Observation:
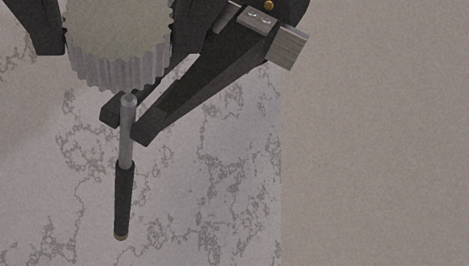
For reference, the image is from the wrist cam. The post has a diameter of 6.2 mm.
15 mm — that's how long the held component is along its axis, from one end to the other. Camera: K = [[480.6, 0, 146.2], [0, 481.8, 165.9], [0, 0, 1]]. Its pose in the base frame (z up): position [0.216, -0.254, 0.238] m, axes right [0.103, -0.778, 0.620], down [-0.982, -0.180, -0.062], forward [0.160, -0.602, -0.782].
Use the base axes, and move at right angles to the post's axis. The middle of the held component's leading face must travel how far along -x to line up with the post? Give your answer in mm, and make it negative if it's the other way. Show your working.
Move right ≈ 3.7 mm, along [0.07, -0.82, 0.57]
Move farther from the camera ≈ 3.6 mm, along [0.95, -0.12, -0.28]
x: 3.7 × 0.07 + 3.6 × 0.95 = 3.7 mm
Final answer: -3.7
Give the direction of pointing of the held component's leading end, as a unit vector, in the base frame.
[-0.31, -0.62, -0.72]
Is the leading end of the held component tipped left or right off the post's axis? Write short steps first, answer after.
Leading end at (120, 52)
10 mm back along its center line: (118, 29)
If it were straight, that would be at (120, 29)
The difference has a component of 2.3 px left
At about 3.46 px/mm, that's 2.3 / 3.46 = 0.7 mm
Its tail end leans asin(0.7 / 10) = 4° that way, so its leading end points right
Final answer: right
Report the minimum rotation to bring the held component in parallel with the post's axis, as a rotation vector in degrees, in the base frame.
[4, -1, -1]
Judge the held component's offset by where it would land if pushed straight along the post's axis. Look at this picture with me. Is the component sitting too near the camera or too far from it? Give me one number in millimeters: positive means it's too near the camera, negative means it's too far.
+3.6 mm
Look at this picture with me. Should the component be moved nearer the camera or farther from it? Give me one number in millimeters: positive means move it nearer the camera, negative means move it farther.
-3.6 mm
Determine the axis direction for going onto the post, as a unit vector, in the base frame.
[-0.30, -0.57, -0.77]
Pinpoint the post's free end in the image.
(129, 98)
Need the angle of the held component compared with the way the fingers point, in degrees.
11 deg
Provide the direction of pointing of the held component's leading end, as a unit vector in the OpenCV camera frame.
[0.00, 0.46, 0.89]
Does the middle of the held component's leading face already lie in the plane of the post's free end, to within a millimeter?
no
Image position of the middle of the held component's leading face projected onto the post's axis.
(132, 43)
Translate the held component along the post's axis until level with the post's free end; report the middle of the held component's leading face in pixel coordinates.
(118, 105)
